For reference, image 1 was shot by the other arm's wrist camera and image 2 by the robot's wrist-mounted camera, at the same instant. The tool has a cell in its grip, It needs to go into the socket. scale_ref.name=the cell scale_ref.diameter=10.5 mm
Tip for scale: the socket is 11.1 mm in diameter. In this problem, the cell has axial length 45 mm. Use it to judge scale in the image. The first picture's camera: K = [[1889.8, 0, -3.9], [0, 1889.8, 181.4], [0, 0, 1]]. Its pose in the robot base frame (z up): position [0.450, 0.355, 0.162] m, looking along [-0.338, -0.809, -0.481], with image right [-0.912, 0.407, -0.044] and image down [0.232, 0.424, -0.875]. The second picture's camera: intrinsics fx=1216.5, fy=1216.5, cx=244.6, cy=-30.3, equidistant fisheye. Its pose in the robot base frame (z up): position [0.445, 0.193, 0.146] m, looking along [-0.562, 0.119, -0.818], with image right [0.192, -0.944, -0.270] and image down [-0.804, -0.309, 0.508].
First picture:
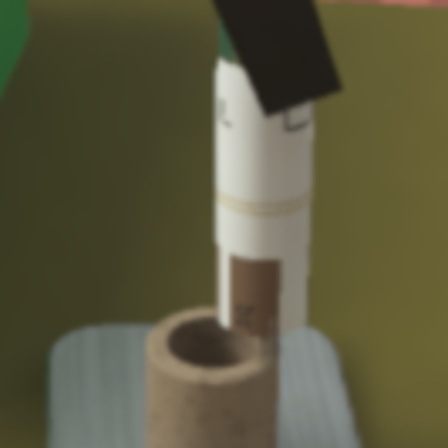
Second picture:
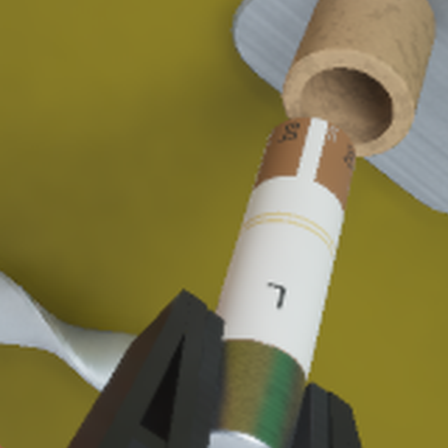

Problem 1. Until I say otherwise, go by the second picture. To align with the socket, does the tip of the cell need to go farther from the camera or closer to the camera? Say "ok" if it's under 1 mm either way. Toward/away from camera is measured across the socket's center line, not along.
Closer

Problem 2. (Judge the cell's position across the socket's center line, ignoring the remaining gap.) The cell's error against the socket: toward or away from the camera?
Away

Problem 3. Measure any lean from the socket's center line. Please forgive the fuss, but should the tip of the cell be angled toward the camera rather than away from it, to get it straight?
No

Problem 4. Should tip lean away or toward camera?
away

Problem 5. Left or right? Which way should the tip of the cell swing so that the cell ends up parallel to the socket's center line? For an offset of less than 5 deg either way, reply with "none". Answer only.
none
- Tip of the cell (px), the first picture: [262, 317]
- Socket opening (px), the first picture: [213, 342]
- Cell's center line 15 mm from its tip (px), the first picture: [263, 201]
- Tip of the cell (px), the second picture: [311, 149]
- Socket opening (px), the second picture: [346, 106]
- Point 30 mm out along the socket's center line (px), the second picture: [282, 290]
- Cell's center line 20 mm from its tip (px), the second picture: [278, 276]
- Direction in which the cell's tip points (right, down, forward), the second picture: [0.21, -0.55, 0.81]
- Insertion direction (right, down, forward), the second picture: [0.27, -0.51, 0.82]
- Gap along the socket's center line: 3.2 mm
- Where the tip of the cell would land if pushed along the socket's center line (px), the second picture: [317, 132]
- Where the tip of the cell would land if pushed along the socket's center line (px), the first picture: [261, 340]

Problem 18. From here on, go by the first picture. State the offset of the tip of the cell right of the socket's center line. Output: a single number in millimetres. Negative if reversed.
5.6

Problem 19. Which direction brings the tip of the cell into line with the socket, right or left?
Left
